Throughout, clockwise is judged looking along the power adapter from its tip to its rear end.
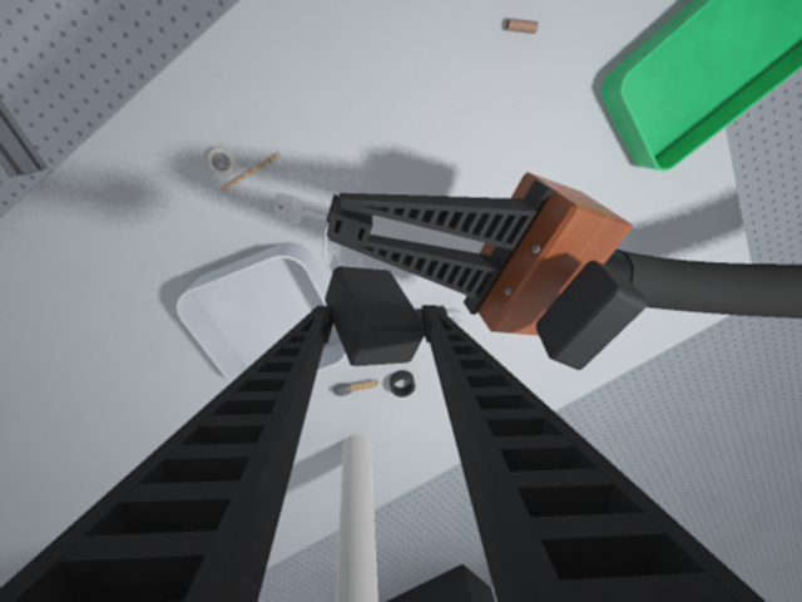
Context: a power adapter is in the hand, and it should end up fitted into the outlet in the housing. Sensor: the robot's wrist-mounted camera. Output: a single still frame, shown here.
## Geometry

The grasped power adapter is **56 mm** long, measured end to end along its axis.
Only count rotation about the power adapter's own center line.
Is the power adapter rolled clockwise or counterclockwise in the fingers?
Counterclockwise
